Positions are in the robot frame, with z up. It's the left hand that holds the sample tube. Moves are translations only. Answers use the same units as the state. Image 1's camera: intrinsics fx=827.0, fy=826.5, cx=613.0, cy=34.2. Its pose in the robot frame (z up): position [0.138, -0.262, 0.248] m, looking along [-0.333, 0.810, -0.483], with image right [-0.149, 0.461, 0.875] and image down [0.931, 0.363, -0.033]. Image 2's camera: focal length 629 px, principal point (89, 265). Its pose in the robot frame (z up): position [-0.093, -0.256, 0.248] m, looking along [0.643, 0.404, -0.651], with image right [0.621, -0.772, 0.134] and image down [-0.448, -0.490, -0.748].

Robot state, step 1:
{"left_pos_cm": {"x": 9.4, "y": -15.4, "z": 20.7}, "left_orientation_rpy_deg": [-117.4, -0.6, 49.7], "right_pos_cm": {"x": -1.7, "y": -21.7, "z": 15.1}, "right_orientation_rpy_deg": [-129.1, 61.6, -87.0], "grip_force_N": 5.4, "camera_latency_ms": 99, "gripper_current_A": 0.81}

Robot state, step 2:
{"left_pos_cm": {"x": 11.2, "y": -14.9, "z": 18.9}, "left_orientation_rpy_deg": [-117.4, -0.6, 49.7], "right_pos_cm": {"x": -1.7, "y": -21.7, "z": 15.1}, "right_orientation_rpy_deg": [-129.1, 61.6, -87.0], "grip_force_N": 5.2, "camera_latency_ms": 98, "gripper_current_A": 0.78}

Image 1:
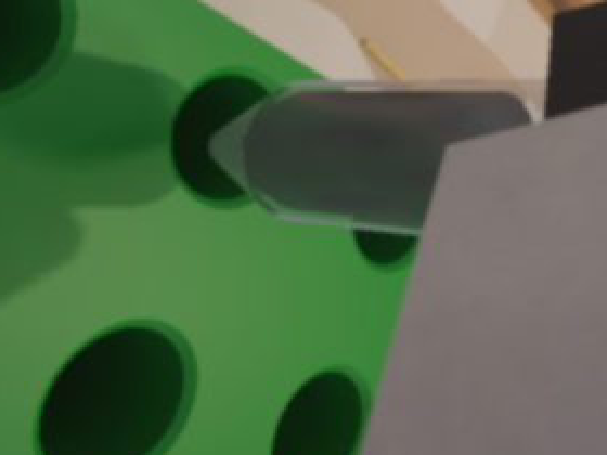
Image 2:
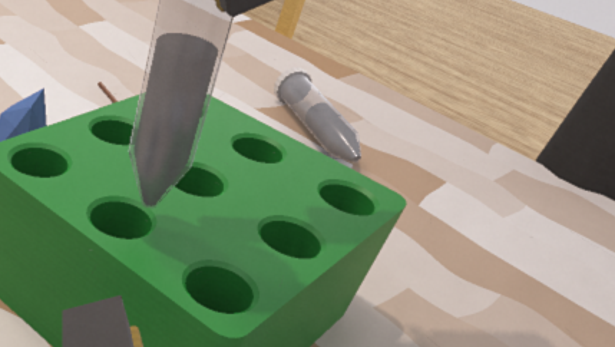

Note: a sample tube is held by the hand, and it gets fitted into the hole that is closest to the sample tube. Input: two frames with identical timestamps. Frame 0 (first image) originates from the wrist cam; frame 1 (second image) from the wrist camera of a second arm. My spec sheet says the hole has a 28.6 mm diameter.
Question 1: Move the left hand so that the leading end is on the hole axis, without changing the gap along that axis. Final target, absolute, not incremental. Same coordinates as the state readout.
{"x": 10.8, "y": -13.9, "z": 18.9}
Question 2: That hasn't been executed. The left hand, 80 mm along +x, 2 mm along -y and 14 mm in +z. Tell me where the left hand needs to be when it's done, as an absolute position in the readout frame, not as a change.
{"x": 19.2, "y": -15.1, "z": 20.3}
